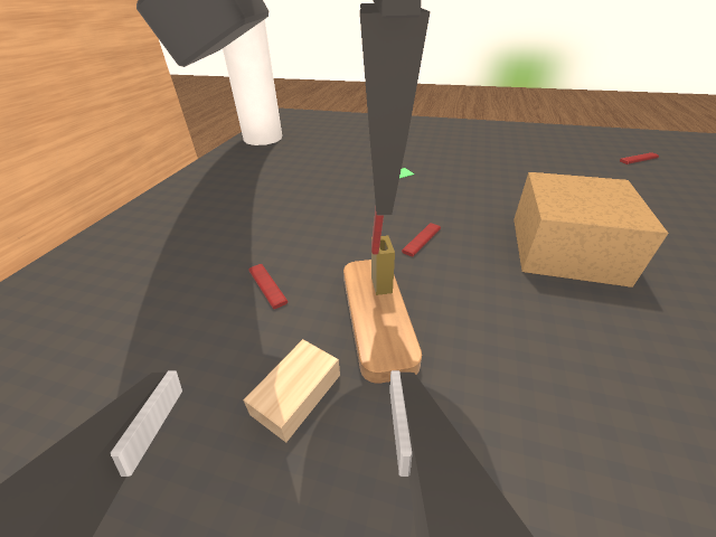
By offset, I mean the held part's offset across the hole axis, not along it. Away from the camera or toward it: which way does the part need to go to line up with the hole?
away
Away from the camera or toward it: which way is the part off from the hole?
toward
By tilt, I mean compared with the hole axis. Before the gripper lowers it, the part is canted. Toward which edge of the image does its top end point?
Right
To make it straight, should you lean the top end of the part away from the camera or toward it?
away
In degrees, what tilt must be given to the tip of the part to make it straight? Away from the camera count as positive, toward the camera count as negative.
-7°
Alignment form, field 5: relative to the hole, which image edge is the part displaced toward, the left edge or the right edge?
Left edge
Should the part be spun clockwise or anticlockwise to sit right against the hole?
anticlockwise
